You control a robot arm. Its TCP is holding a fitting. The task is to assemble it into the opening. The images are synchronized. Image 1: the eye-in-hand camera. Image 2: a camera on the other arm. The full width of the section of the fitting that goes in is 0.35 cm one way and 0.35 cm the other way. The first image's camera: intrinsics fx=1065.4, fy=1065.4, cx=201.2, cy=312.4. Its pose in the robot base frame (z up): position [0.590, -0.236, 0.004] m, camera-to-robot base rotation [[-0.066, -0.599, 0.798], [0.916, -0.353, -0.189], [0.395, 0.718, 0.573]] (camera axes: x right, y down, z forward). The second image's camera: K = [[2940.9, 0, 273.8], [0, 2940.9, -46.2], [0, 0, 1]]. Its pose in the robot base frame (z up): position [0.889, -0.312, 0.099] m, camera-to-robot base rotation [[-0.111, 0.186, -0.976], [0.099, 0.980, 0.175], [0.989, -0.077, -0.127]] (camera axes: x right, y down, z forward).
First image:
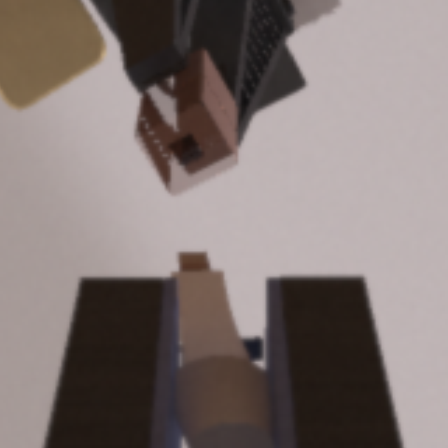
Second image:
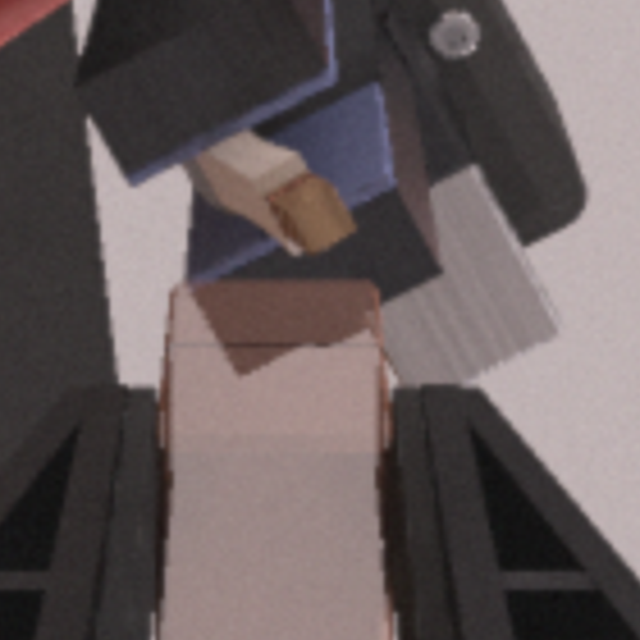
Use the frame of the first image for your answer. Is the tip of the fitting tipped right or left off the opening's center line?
Left
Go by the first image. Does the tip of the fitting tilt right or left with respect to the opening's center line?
Left
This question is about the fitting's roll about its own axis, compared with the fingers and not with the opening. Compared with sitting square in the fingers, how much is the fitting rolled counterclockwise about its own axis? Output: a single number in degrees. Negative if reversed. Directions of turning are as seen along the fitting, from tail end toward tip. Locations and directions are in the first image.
1
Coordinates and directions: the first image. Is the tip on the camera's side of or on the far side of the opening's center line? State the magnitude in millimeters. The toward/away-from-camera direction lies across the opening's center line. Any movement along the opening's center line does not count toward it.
Far side, 3 mm
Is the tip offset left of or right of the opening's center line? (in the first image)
Right
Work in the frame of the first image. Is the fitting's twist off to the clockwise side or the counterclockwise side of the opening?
clockwise
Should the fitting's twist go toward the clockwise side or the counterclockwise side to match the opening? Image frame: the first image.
counterclockwise
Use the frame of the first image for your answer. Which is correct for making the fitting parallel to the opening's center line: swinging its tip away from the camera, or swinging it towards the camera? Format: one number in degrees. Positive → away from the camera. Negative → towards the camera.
-14
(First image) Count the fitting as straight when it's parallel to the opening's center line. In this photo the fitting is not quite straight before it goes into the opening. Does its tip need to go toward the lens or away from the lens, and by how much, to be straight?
Toward the lens, 14°
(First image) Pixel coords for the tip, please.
(192, 264)
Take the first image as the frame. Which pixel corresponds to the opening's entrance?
(186, 150)
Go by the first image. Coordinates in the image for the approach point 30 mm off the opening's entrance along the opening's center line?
(179, 248)
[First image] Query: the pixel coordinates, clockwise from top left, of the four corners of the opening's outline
(167, 145), (191, 133), (204, 155), (181, 167)
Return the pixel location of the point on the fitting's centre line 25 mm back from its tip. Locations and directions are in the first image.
(206, 328)
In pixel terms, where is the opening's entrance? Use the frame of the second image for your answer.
(274, 377)
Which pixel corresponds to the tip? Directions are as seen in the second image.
(322, 220)
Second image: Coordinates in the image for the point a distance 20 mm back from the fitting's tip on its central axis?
(270, 188)
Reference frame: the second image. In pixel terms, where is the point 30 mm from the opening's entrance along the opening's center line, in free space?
(274, 216)
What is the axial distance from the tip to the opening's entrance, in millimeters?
29 mm
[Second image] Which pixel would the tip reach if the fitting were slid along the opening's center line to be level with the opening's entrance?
(331, 376)
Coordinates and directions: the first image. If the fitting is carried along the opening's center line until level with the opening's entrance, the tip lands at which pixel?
(196, 168)
